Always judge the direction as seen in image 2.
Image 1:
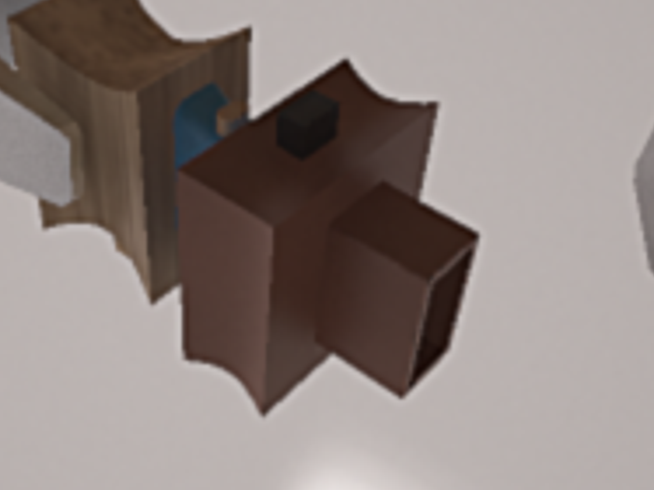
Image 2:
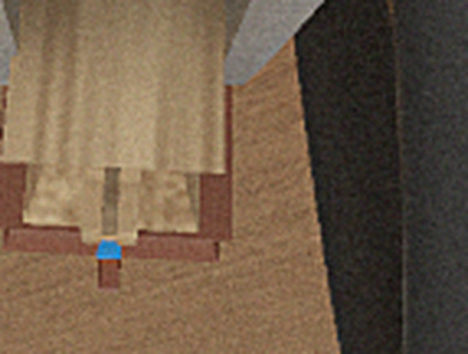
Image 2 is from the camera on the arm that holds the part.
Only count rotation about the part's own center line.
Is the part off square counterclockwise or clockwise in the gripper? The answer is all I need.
clockwise
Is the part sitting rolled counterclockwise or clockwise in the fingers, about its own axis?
clockwise
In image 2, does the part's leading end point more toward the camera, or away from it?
away
